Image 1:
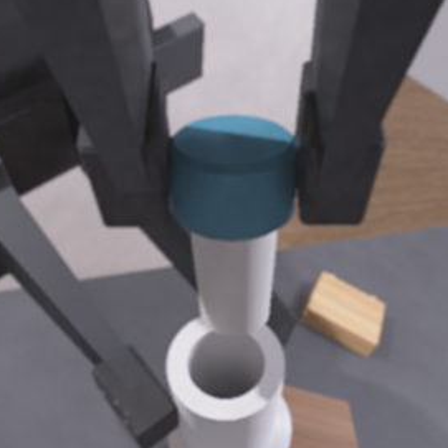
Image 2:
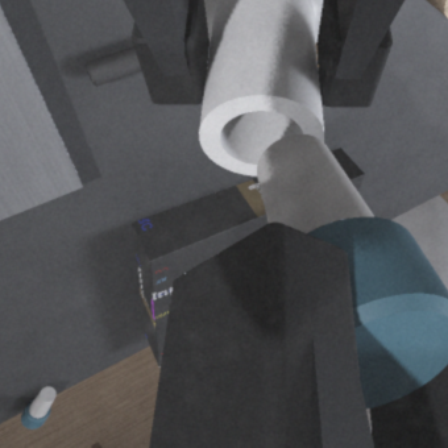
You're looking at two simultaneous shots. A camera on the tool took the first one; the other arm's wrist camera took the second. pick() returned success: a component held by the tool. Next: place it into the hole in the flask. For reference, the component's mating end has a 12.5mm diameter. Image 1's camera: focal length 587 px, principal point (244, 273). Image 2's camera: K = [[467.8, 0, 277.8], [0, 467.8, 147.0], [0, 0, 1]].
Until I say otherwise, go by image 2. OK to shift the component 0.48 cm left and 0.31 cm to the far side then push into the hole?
No. Tilt the component's back end 13° left and 15° to the far side, pivoting on its tip. Then make that move, and guide it straight in.
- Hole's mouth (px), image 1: (226, 362)
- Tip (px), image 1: (234, 312)
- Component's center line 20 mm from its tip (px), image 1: (233, 208)
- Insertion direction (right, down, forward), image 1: [-0.01, 0.54, 0.84]
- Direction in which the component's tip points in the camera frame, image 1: [0.00, 0.80, 0.61]
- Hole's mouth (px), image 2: (262, 139)
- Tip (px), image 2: (294, 165)
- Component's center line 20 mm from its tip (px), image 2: (341, 273)
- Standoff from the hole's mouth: 0.76 cm
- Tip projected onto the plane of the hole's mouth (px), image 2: (292, 126)
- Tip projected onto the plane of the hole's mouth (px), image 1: (235, 333)
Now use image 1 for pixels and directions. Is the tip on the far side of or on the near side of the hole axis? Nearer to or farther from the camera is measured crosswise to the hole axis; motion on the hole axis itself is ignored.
Far side
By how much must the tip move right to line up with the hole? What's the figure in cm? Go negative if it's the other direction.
-0.17
